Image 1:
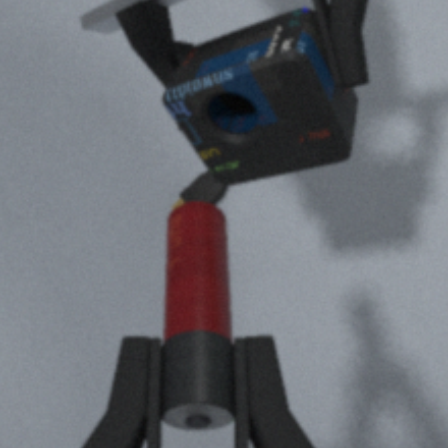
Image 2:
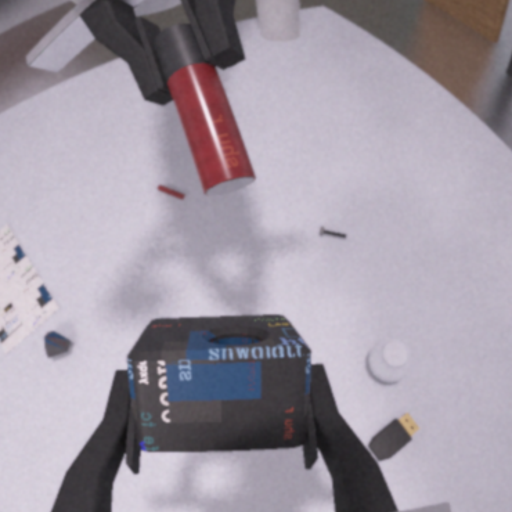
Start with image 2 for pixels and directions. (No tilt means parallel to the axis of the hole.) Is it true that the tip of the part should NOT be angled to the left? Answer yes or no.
no

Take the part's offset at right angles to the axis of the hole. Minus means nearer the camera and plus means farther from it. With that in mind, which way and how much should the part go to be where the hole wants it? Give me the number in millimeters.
-2.1 mm

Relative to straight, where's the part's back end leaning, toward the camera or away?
It's leaning away from the camera.

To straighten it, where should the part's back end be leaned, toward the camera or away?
It should be leaned toward the camera.
